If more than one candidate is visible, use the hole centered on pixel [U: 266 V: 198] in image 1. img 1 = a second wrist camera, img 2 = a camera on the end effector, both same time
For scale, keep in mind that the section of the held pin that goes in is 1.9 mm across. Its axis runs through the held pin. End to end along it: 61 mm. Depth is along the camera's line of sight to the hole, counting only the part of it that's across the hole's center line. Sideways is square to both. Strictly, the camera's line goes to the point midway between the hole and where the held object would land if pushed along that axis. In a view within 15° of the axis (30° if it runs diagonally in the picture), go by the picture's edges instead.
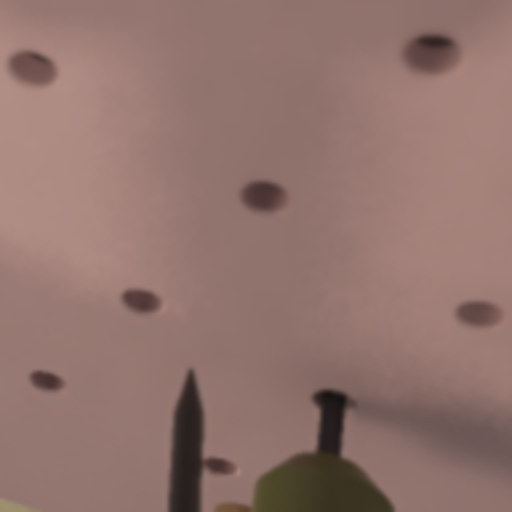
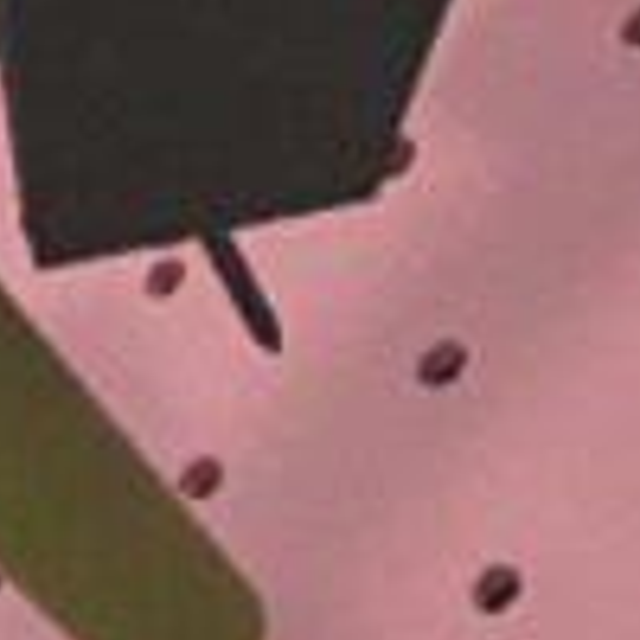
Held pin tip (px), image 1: [191, 369]
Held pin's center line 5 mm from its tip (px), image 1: [187, 450]
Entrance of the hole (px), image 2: [442, 363]
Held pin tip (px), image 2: [278, 355]
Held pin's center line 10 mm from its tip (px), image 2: [229, 264]
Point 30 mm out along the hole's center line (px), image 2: [248, 27]
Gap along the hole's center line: 8.3 mm
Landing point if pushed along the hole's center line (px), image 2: [329, 429]
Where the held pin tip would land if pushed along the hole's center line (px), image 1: [215, 256]
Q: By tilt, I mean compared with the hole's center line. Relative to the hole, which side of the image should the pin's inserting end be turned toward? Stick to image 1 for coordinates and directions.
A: Right
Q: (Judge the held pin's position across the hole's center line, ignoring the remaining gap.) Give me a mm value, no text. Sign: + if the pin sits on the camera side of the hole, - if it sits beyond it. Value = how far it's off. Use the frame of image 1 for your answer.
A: -7.8
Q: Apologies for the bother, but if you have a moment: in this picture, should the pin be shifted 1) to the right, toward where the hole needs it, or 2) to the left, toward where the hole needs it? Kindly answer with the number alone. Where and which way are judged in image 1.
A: 1
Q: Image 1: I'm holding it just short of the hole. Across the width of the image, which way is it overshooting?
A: To the left.
